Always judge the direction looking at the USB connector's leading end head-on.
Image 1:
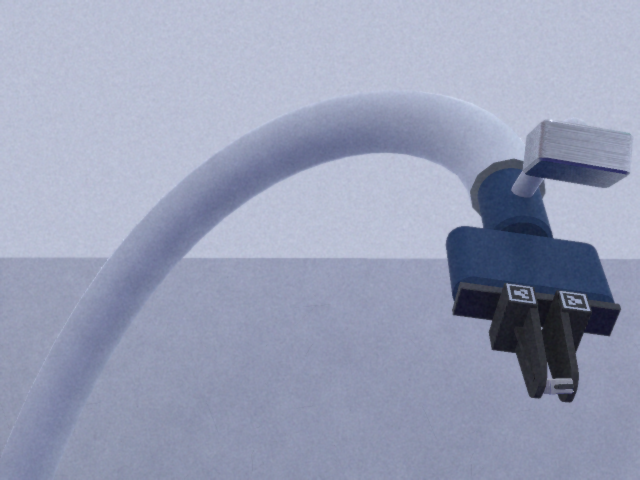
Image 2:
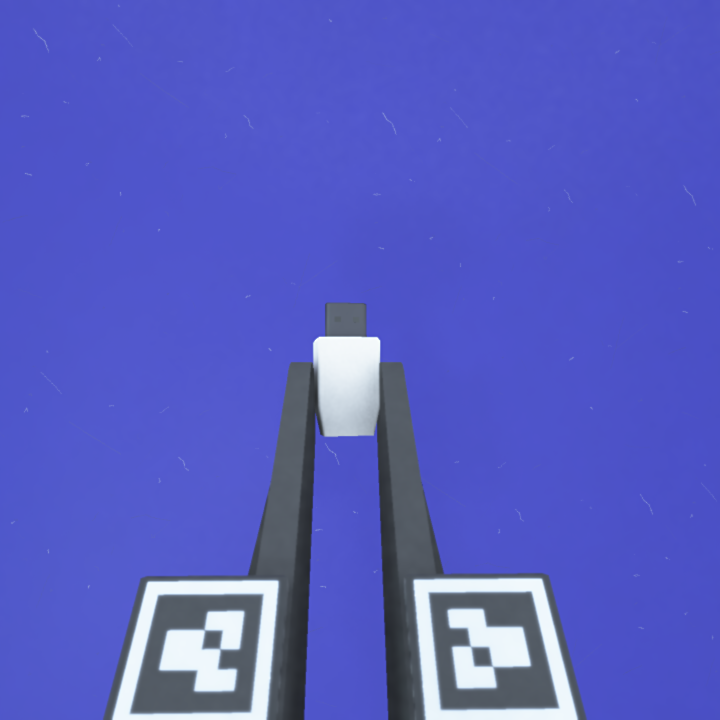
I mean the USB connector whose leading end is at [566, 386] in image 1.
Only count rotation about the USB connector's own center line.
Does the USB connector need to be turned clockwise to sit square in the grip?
Yes

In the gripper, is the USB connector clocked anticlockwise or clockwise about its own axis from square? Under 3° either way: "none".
Anticlockwise
